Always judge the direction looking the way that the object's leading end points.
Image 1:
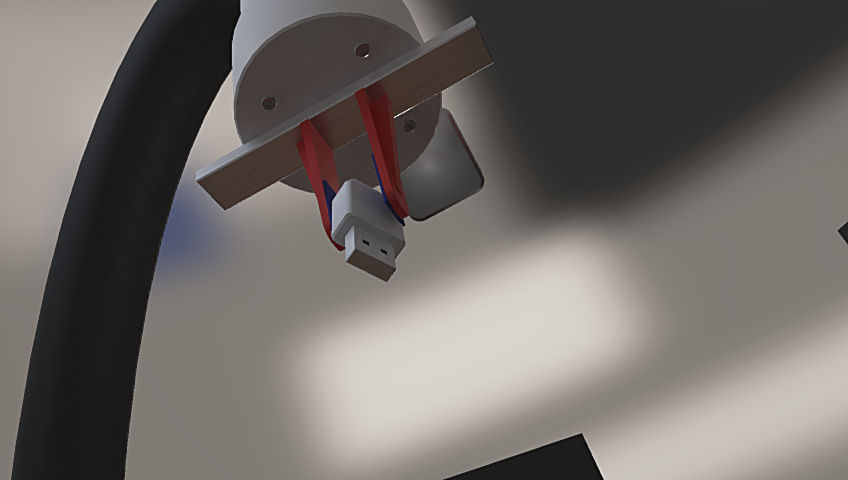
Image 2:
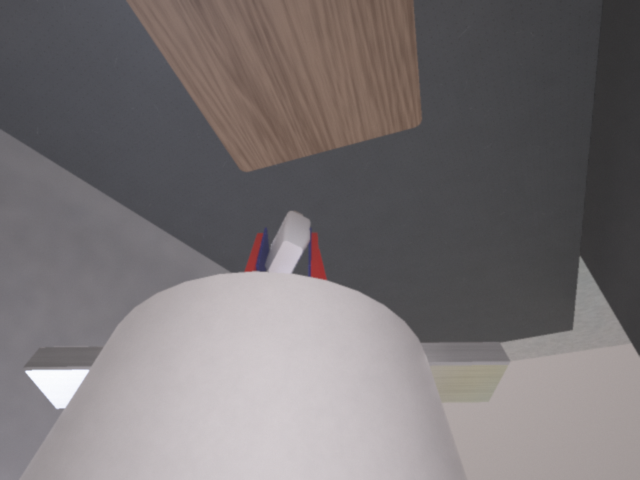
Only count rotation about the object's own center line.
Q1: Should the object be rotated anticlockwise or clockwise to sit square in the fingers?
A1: Anticlockwise
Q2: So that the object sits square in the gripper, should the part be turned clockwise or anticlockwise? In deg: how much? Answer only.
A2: Anticlockwise, 28°
